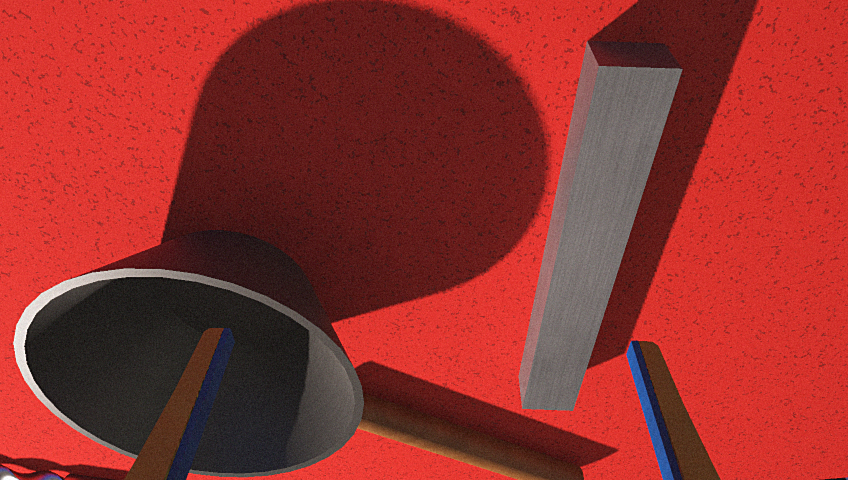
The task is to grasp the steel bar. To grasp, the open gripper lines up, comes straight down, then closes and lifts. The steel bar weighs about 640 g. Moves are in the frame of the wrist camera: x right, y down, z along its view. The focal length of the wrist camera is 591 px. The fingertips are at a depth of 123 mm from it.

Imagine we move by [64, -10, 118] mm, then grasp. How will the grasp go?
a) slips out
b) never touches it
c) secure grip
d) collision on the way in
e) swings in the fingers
c

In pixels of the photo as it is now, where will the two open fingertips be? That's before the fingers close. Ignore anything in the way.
[482, 262] and [684, 268]

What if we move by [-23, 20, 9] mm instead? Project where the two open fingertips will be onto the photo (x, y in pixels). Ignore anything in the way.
[142, 418] and [509, 430]

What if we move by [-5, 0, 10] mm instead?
[225, 327] and [589, 338]

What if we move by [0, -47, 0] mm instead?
[233, 108] and [628, 118]

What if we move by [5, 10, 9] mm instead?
[269, 374] and [638, 386]

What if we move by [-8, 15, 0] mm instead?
[194, 406] and [589, 419]

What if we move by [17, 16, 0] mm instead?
[314, 410] and [710, 423]
